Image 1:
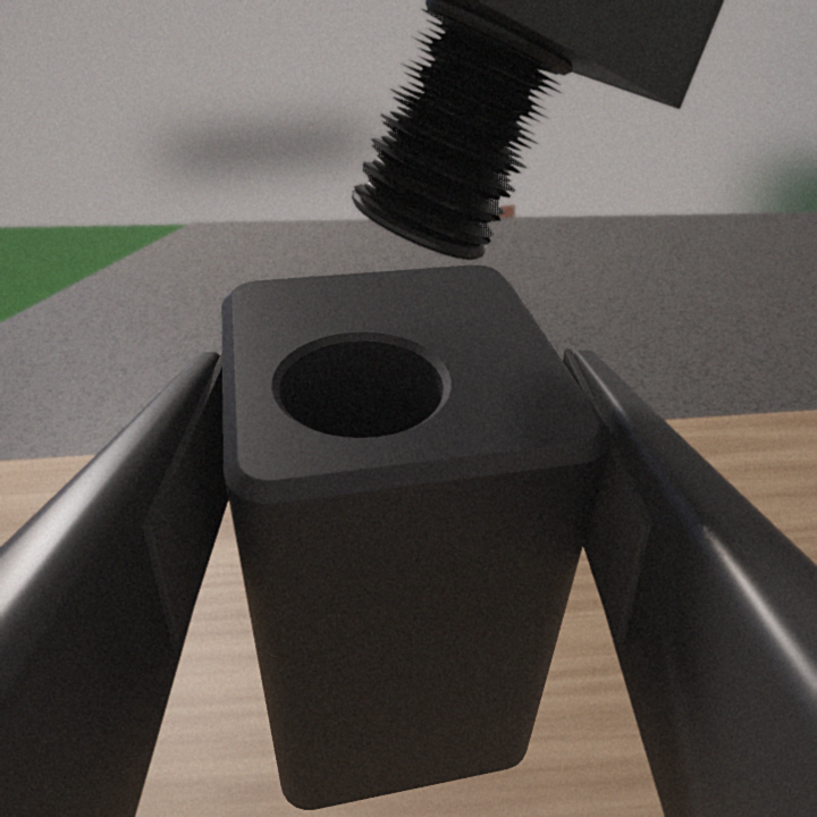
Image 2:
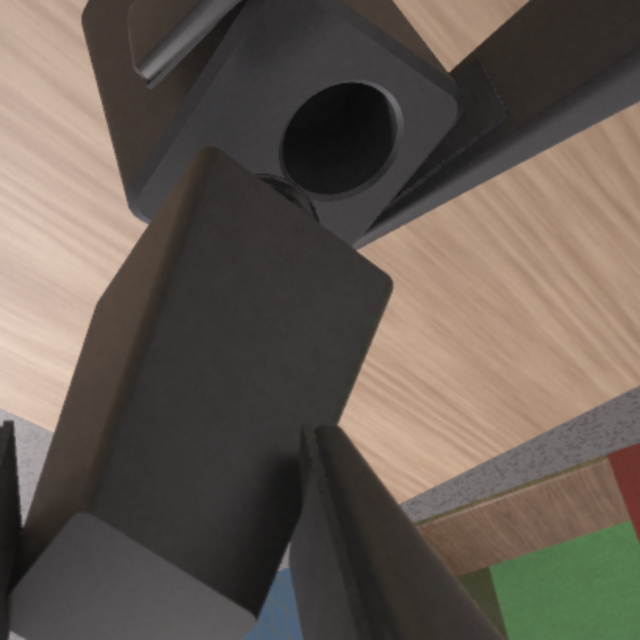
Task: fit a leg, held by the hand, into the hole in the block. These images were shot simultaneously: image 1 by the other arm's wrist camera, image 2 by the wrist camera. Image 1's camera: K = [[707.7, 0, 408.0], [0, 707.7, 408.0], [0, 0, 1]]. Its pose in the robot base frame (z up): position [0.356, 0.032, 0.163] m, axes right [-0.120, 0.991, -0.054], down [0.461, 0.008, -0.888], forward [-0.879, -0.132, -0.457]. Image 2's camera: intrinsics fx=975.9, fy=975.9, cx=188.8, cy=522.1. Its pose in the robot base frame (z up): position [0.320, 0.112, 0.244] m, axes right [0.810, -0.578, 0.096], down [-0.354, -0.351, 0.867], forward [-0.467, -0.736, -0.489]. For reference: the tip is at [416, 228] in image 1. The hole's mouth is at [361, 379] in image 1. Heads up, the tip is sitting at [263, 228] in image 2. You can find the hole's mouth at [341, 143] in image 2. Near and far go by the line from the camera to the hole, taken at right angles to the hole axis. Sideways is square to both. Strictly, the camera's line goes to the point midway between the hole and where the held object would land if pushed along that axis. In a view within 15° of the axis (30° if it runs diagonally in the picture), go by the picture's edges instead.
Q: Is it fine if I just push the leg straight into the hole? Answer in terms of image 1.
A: No. Swing the leg's back end 21.6 deg left and 10.7 deg towards the camera, pivoting on its tip. Shift the leg 5.5 mm left and 13.2 mm towards the camera. Then slide it straight in.
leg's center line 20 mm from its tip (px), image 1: [500, 33]
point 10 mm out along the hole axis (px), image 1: [360, 292]
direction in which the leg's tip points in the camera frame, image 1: [-0.39, 0.82, 0.42]
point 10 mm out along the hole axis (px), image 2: [362, 180]
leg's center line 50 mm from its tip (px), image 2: [185, 442]
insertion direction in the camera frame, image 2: [-0.18, -0.75, 0.64]
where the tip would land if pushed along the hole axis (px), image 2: [247, 187]
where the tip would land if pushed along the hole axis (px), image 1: [413, 313]
